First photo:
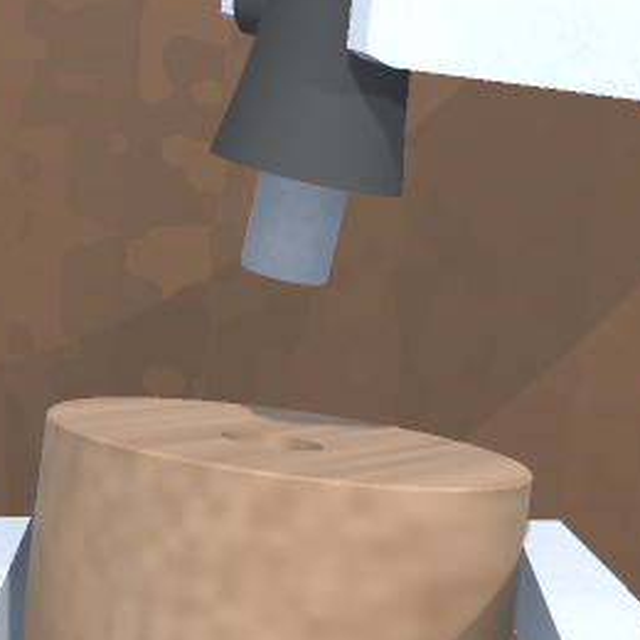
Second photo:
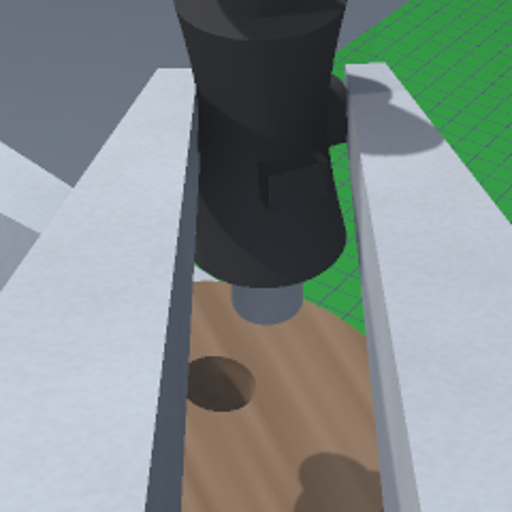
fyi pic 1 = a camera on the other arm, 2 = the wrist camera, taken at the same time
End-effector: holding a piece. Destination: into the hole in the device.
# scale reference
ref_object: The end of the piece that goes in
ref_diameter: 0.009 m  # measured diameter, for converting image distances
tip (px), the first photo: [283, 273]
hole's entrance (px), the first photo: [272, 440]
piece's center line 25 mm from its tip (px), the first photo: [338, 29]
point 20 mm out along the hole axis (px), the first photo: [298, 241]
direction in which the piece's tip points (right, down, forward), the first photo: [-0.22, 0.95, 0.20]
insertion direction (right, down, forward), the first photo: [-0.13, 0.99, 0.09]
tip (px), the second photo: [267, 302]
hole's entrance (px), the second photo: [217, 383]
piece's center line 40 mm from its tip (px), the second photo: [261, 31]
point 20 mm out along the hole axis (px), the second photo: [236, 265]
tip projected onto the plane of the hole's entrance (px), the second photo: [251, 398]
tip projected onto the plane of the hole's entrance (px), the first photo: [261, 433]
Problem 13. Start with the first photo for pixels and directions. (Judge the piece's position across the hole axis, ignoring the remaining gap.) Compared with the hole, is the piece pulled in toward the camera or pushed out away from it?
Pushed out
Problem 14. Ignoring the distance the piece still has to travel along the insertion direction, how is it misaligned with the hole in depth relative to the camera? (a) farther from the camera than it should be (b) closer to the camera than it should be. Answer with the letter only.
a
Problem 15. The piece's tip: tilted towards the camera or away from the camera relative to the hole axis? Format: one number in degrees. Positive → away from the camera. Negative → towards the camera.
7
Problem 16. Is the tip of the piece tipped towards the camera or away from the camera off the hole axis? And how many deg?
away, 7°
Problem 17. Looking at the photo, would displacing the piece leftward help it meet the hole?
No
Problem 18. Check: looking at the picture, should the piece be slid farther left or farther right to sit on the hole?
Farther right
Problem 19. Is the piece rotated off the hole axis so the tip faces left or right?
left
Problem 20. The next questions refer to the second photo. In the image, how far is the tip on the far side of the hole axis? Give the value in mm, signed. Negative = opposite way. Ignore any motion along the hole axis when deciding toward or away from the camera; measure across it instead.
-1.8
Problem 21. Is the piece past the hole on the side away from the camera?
No
